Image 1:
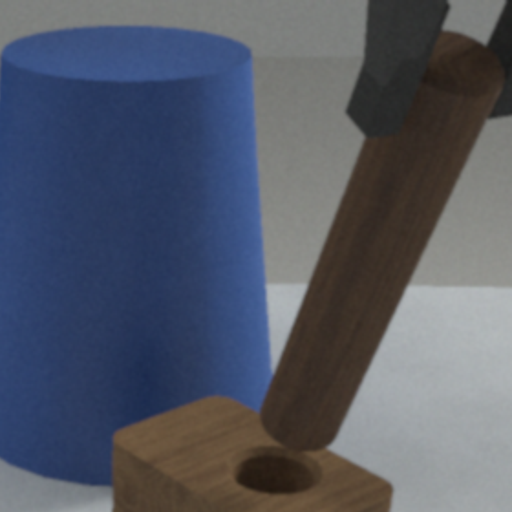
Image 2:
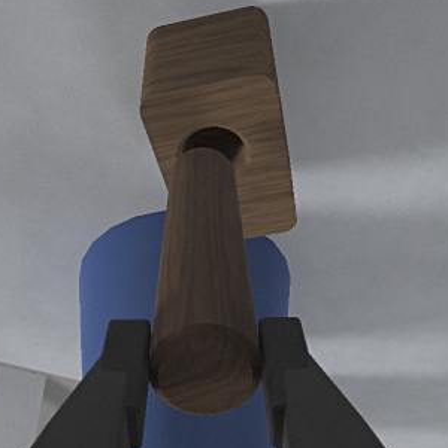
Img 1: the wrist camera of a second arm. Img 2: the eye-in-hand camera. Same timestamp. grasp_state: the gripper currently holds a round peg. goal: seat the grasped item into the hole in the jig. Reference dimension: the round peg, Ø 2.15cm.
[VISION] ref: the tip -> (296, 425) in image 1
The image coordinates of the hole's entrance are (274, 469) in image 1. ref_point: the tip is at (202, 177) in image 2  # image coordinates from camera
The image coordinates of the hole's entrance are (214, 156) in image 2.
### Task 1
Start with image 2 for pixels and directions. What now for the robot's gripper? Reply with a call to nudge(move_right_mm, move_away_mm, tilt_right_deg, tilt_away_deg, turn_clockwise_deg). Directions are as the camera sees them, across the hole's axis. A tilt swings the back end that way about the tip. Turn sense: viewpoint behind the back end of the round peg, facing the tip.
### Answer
nudge(3.9, 2.7, -1, 22, 0)
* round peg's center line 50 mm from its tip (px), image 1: (357, 284)
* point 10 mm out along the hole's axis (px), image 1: (277, 437)
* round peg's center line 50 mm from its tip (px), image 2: (203, 240)
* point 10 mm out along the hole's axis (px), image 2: (214, 175)
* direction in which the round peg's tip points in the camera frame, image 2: [-0.01, -0.52, 0.85]
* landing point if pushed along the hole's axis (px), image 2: (202, 150)
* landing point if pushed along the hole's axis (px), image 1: (291, 471)
